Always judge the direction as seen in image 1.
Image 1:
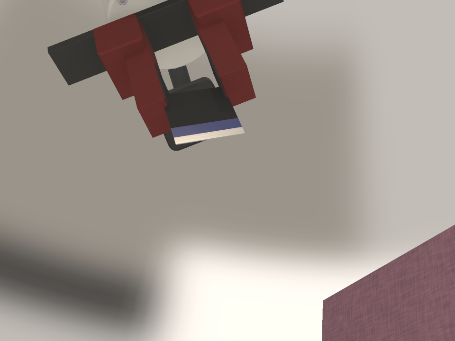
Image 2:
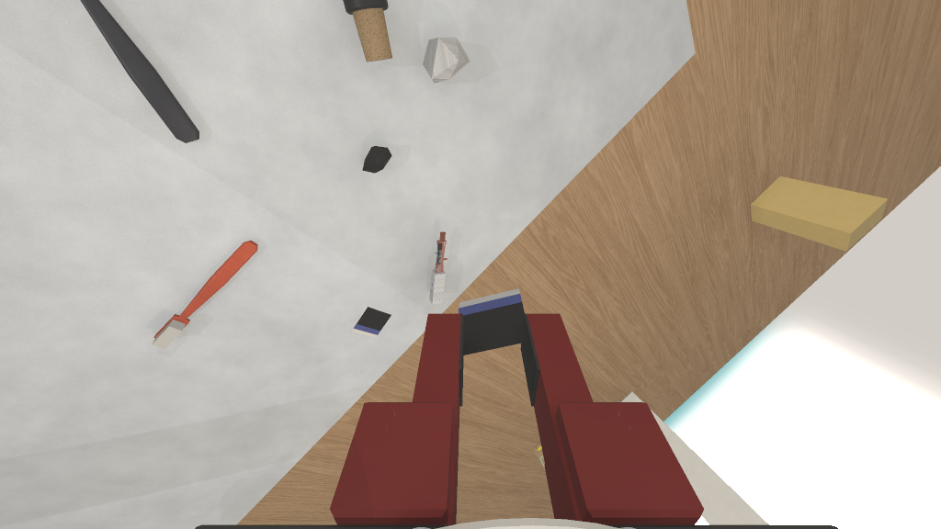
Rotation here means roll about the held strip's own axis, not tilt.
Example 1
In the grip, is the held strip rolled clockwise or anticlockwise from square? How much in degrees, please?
16.6° clockwise
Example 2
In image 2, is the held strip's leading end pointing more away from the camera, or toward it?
away
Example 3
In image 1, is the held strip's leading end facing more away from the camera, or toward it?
toward
